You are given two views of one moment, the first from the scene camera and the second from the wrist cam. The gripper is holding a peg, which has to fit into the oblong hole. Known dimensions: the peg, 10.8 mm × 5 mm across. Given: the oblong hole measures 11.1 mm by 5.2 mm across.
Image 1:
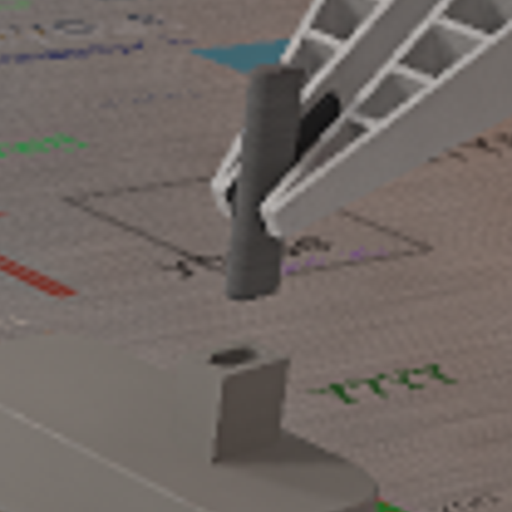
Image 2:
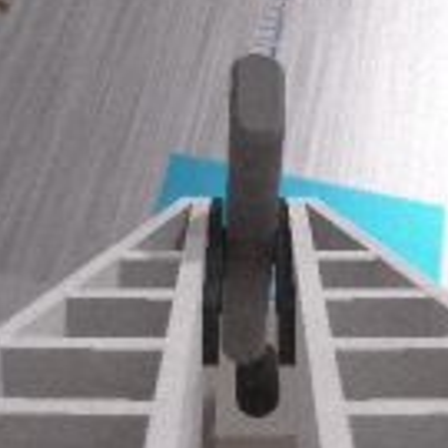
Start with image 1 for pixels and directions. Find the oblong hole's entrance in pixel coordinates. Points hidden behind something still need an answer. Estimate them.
[235, 356]

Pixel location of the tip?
[250, 295]

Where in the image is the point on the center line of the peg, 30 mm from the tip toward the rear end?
[271, 120]

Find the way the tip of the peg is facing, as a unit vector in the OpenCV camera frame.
[-0.14, 0.93, 0.33]

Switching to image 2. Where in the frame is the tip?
[243, 326]

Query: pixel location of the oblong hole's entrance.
[256, 377]

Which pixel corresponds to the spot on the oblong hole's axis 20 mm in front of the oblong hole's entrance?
[257, 282]

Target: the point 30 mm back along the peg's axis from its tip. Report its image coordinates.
[253, 157]

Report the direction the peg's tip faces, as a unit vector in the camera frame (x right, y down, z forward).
[-0.04, 0.62, 0.79]

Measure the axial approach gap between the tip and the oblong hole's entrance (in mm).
12 mm

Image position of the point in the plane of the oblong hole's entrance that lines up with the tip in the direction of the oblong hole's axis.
[243, 378]

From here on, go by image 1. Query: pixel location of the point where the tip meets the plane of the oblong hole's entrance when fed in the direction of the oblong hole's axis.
[242, 359]

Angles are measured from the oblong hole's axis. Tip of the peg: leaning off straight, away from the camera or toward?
Toward

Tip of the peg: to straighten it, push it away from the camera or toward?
Away

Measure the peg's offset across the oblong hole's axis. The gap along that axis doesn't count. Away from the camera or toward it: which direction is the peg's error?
Toward the camera.

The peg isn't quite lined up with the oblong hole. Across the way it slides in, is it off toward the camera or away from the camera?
toward
